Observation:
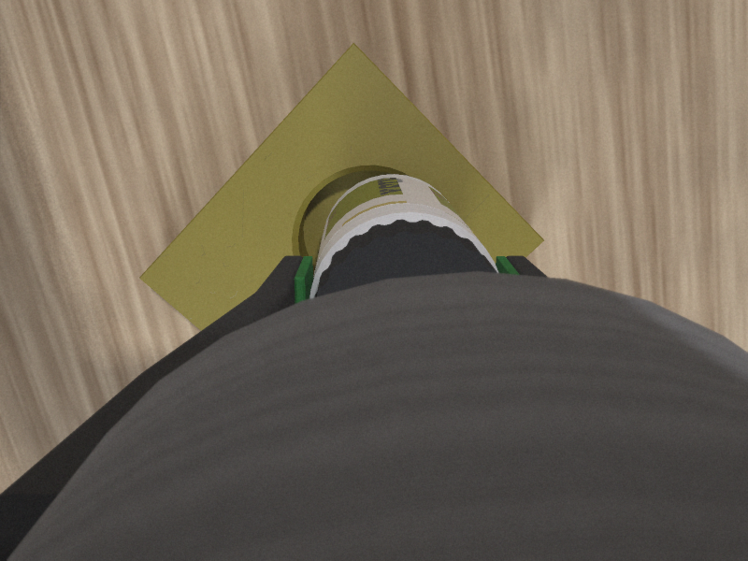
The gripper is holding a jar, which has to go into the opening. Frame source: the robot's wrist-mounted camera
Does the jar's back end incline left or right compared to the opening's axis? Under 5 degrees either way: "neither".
neither
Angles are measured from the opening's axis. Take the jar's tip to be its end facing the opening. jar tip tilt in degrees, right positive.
-2
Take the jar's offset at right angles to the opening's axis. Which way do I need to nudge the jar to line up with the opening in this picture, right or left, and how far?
Left, 7.3 mm
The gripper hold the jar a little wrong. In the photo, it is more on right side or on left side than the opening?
Right side
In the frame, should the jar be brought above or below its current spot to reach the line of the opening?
Below
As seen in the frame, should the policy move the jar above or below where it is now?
Below
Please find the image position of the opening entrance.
(369, 244)
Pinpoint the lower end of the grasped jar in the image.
(391, 242)
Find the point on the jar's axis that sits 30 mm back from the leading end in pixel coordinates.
(397, 266)
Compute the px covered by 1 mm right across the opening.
2.9
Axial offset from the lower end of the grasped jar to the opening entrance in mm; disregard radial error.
Unclear from nearly end-on: probably 0 to 16 mm. A side view would settle it.
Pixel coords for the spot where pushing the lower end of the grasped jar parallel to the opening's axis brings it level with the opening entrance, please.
(391, 239)
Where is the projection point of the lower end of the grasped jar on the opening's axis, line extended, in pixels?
(369, 246)
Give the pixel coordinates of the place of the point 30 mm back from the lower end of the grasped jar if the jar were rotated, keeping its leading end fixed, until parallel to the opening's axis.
(394, 265)
